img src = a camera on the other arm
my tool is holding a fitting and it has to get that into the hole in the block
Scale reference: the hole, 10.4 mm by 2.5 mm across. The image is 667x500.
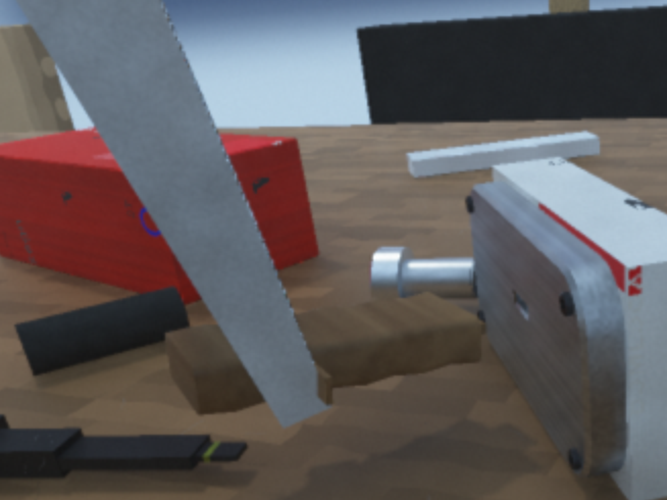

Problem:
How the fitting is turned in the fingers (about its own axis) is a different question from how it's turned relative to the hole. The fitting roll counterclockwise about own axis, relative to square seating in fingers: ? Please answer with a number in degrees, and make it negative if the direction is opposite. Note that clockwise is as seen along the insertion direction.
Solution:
3
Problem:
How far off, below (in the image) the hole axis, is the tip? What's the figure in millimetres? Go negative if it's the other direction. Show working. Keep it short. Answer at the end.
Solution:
Tip at (473, 322), hole at (520, 304)
Gap along the axis ≈ 9.3 mm
Pushed straight in, it lands at (516, 314)
Its miss has a component of 9.0 px down in the image
Scale that way ≈ 4.86 px/mm
Offset = 9.0 / 4.86 = 1.9 mm
=> 1.9
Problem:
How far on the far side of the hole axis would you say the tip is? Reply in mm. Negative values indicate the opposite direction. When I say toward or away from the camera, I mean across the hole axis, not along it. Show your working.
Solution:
Tip at (473, 322), hole at (520, 304)
Gap along the axis ≈ 9.3 mm
Pushed straight in, it lands at (516, 314)
Its miss has a component of 5.6 px away from the camera
Scale that way ≈ 1.07 px/mm
Offset = 5.6 / 1.07 = 5.2 mm
=> 5.2
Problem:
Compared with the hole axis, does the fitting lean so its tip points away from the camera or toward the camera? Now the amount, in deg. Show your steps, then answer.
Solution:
If it were straight, the fitting would be seen about 81° from end-on
It's seen about 61° from end-on
Its tail end leans 81 - 61 = 20° toward the camera, so its tip points away from the camera
=> away, 20°
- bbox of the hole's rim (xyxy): [513, 291, 528, 319]
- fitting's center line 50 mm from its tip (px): (228, 364)
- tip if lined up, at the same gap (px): (476, 312)
